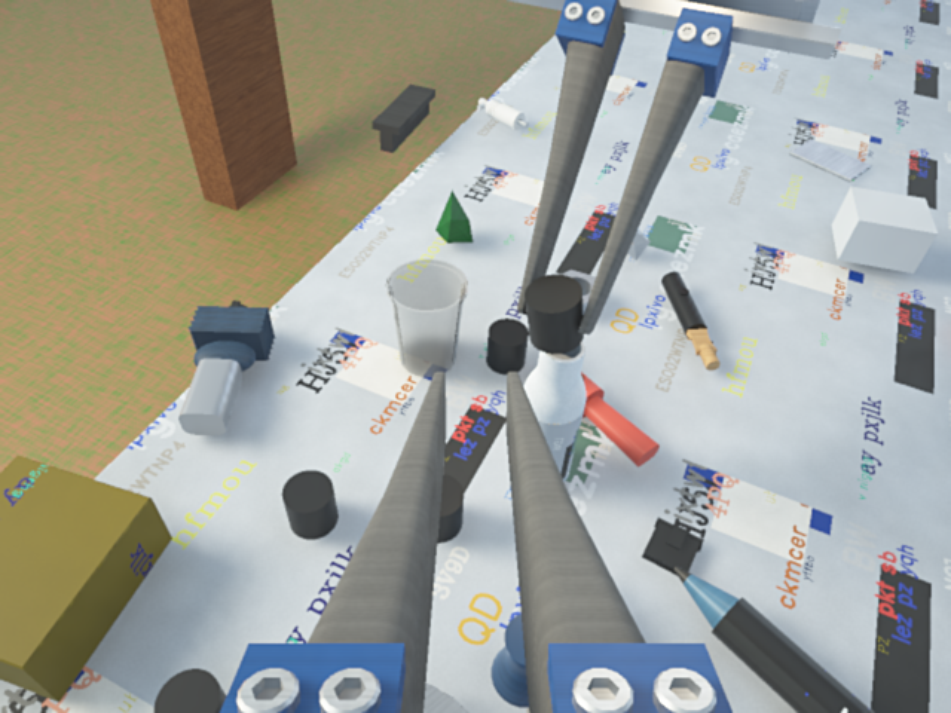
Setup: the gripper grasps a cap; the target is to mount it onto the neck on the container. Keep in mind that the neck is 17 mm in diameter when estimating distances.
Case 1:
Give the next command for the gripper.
Swing the cap's rear end 10° right and 3° farther from the camera, pivoting on its leading end. Shift the cap 3 mm right and 1 mm closer to the camera. Then push it straight on.
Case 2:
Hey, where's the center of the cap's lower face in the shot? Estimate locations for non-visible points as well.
[556, 335]
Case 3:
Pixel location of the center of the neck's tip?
[563, 346]
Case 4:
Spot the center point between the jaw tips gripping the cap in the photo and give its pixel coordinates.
[554, 324]
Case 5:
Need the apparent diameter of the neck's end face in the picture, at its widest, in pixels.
45 px
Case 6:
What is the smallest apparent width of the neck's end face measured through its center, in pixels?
31 px
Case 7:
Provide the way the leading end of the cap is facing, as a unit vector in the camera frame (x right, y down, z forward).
[0.14, 0.68, 0.72]
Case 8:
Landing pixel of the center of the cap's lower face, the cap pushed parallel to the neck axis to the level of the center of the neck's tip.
[555, 343]
